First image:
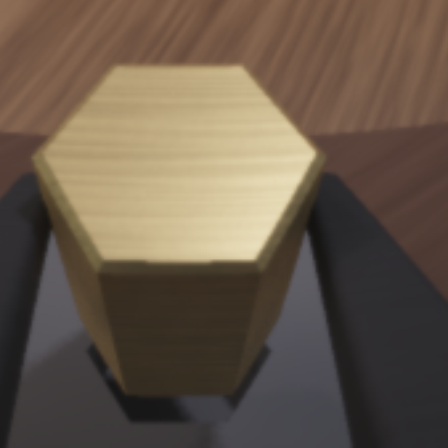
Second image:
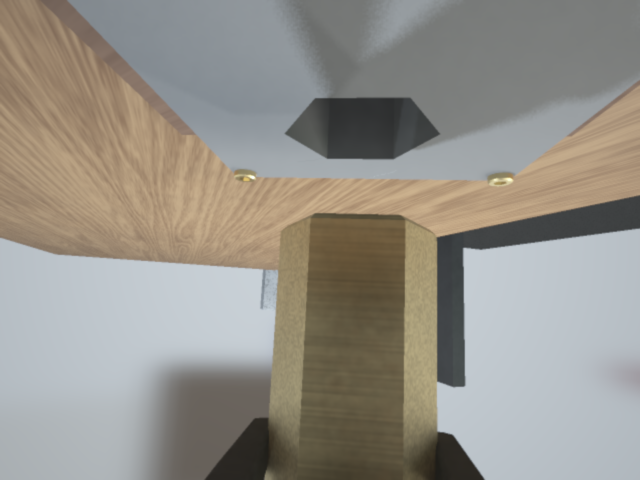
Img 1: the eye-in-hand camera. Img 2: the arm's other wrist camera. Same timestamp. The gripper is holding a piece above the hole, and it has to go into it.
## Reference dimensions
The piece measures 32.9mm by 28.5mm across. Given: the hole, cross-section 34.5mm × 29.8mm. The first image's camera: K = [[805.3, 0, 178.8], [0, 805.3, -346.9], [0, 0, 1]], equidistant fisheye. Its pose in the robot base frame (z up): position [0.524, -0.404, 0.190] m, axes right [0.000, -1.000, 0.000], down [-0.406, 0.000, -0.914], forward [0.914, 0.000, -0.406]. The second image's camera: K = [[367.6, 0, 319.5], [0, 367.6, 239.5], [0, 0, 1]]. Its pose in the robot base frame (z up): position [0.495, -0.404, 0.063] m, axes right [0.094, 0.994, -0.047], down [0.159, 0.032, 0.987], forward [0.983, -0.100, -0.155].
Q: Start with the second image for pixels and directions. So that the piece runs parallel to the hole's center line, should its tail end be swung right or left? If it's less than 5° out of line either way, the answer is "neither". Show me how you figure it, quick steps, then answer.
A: Tip at (357, 227)
30 mm back along its center line: (352, 375)
If it were straight, that would be at (352, 375)
The difference has a component of 0.1 px right
At about 5.04 px/mm, that's 0.1 / 5.04 = 0.0 mm
Its tail end leans asin(0.0 / 30) = 0° that way
=> neither
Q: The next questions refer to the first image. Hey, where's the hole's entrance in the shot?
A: (178, 353)
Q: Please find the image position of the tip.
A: (179, 322)
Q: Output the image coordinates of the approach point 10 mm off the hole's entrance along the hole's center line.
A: (178, 339)
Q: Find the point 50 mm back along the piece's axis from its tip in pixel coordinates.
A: (179, 198)
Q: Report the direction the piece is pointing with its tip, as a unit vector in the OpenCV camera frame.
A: [0.00, 0.91, 0.41]
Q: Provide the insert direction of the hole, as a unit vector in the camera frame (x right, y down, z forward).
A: [0.00, 0.91, 0.41]
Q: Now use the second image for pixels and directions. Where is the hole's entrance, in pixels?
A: (360, 134)
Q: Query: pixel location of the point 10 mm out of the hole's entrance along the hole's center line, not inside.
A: (359, 177)
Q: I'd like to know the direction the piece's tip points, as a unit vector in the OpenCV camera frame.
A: [0.05, -0.99, 0.15]
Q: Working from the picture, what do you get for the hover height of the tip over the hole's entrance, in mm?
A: 21.2 mm
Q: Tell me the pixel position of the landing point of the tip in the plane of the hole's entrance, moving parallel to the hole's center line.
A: (360, 133)
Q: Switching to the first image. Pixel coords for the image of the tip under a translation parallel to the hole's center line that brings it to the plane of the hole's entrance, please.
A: (179, 354)
